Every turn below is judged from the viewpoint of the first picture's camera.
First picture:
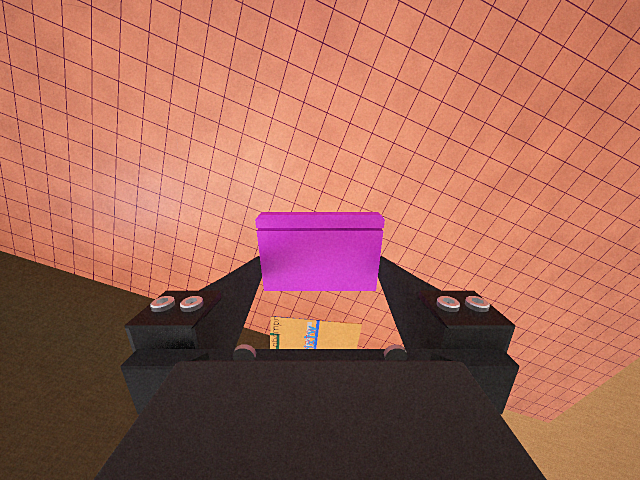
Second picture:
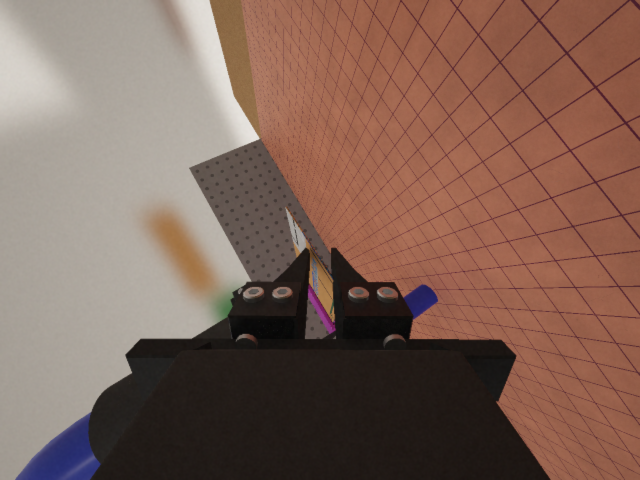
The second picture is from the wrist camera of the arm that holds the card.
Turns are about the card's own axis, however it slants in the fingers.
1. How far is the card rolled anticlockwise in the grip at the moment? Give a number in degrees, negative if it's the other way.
-31
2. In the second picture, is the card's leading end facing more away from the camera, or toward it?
away
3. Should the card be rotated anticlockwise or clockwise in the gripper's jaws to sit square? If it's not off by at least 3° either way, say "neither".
anticlockwise
